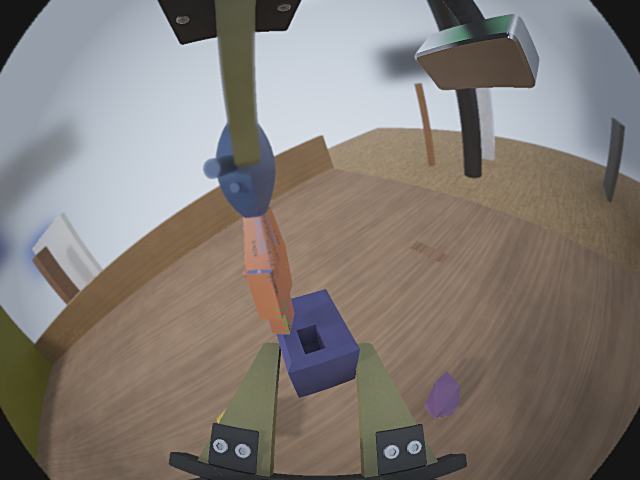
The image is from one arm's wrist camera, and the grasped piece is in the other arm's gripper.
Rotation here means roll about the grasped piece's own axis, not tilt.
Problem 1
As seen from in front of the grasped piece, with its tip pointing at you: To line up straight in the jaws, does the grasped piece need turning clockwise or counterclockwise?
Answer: Clockwise

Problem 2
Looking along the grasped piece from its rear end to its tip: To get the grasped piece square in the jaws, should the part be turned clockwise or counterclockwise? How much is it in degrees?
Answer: 23° counterclockwise

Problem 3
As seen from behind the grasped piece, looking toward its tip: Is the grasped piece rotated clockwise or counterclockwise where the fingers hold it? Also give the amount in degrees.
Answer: 23° clockwise

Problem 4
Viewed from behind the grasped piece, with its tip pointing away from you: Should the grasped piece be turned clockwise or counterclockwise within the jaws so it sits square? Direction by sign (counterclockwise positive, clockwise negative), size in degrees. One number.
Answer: 23
